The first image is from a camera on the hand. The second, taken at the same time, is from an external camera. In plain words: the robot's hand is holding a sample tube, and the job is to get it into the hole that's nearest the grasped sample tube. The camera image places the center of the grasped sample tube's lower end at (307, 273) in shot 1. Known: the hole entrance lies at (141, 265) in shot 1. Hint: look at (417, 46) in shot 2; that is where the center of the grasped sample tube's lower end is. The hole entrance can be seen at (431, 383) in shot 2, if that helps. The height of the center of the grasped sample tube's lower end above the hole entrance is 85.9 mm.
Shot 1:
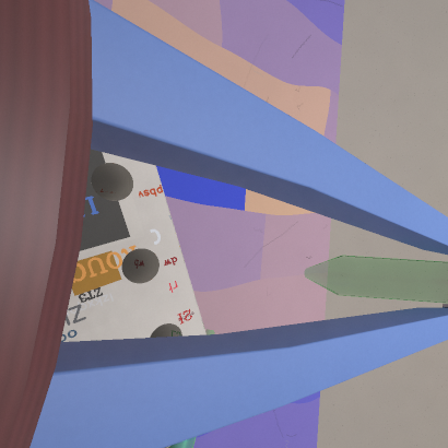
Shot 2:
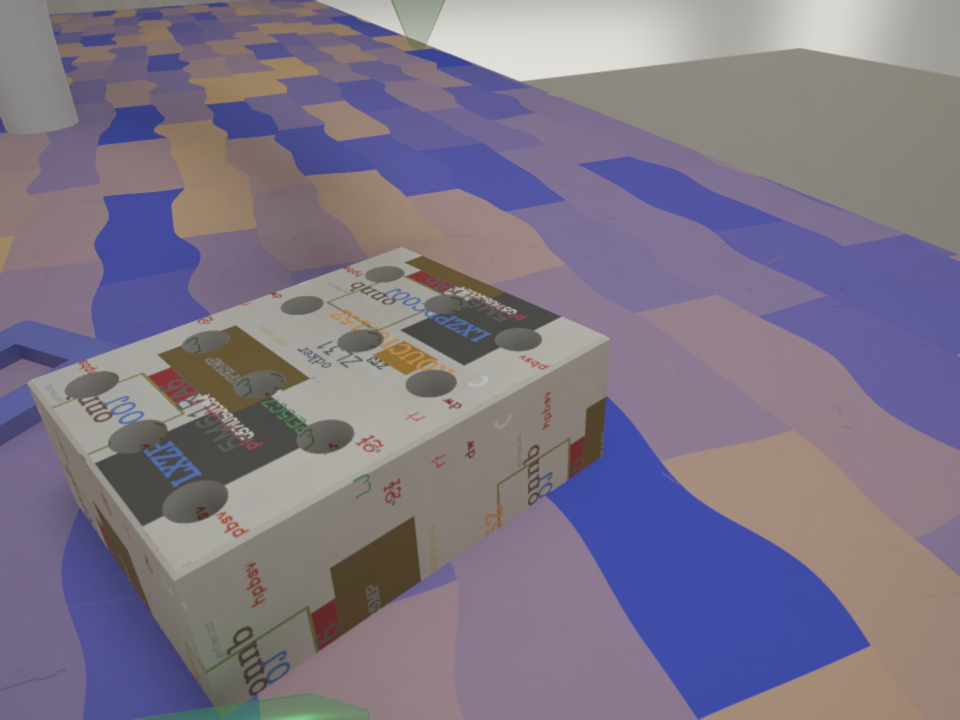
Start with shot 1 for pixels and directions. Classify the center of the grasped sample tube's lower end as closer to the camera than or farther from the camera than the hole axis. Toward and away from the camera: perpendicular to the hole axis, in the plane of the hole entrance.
closer
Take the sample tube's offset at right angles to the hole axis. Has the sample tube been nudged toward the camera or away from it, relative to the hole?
Toward it
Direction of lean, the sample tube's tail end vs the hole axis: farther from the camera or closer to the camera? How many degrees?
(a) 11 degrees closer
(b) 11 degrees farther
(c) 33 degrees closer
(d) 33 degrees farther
b
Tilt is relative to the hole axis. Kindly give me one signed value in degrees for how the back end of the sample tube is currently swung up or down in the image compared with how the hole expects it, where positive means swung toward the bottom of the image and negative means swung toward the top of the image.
-2°
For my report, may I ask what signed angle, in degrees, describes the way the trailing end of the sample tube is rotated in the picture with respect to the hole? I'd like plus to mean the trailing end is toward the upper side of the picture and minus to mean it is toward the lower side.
+2°
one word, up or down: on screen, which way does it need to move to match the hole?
down
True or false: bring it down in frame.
True
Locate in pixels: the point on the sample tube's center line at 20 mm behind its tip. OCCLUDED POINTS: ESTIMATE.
(363, 276)
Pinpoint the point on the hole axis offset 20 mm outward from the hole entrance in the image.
(177, 270)
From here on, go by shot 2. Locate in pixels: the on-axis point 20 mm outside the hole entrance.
(426, 319)
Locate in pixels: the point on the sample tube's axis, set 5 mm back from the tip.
(417, 23)
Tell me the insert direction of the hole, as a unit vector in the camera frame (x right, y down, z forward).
[0.03, 0.86, 0.52]
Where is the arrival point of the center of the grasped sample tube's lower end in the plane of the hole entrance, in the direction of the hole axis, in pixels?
(440, 371)
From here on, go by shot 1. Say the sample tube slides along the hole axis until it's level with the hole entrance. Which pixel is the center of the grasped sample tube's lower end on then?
(129, 254)
